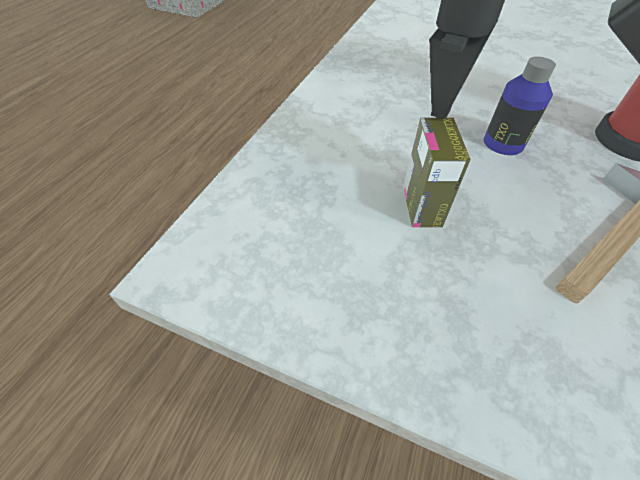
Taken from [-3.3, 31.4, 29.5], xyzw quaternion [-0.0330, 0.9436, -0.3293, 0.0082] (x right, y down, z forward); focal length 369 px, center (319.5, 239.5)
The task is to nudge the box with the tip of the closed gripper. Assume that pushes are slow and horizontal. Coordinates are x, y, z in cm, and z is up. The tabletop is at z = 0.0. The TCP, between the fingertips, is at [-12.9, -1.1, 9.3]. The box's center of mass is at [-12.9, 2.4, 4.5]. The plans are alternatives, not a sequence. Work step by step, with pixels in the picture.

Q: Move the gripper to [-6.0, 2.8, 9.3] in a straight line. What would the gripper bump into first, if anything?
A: Path of the gripper's tip: [440, 113] to [369, 134]
Height above the table: 9.3 cm to 9.3 cm
Nothing is in the way.
Answer: Nothing

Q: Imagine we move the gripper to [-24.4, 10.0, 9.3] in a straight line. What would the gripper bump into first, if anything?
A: Path of the gripper's tip: [440, 113] to [611, 201]
Height above the table: 9.3 cm to 9.3 cm
Nothing is in the way.
Answer: Nothing
